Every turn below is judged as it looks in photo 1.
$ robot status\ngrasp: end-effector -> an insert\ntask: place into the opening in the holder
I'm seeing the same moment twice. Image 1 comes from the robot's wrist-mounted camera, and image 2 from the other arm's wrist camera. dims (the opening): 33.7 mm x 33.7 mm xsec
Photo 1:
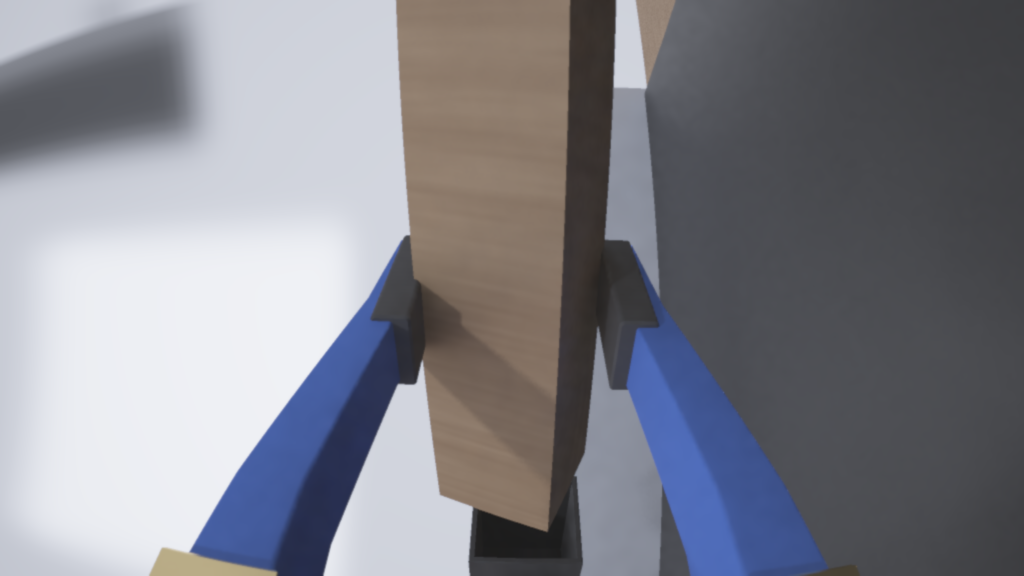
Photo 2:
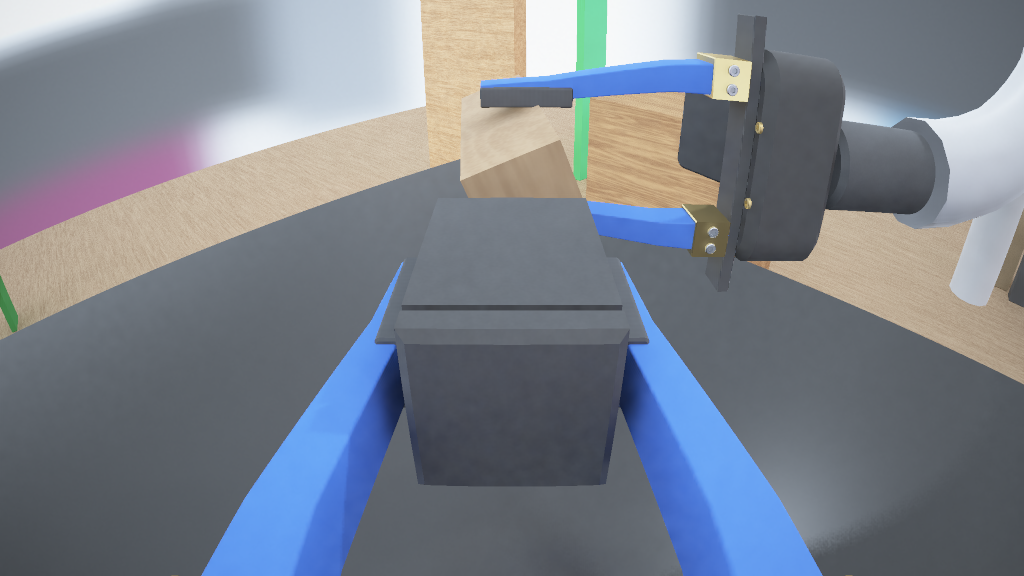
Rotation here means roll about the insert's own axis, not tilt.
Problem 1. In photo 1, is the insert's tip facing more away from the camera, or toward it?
Away
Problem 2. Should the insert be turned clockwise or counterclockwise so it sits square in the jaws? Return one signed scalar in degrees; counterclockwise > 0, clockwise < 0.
+22
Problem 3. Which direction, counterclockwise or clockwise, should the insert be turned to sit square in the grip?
Counterclockwise
